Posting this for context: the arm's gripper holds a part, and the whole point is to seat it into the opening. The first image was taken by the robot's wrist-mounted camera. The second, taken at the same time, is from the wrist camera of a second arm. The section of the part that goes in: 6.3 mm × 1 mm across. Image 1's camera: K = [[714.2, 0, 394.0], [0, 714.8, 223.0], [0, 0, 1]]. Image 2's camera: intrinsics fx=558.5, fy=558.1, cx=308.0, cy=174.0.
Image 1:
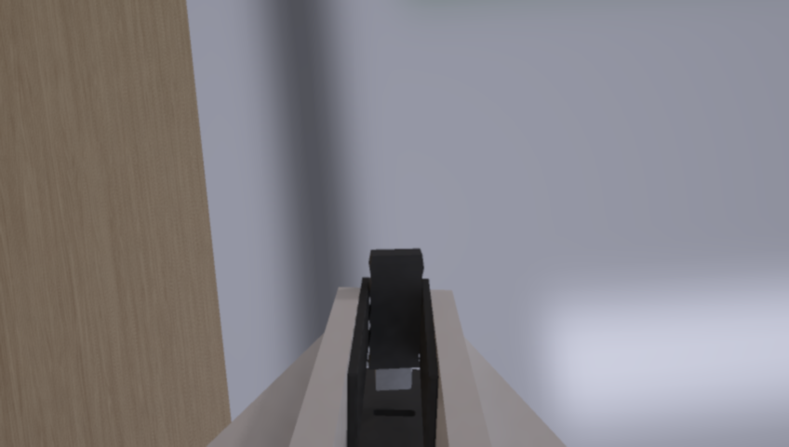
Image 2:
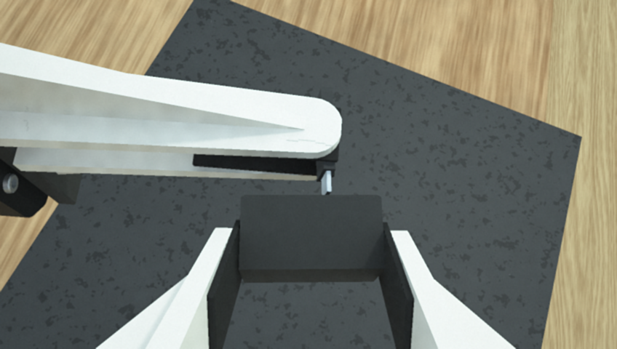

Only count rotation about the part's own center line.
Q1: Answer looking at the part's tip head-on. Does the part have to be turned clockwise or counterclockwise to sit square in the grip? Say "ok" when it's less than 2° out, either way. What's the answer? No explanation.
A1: Counterclockwise
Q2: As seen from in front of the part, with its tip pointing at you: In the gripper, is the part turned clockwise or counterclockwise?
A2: Clockwise
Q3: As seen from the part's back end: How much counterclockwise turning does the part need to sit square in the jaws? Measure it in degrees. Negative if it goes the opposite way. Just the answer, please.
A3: -7.2
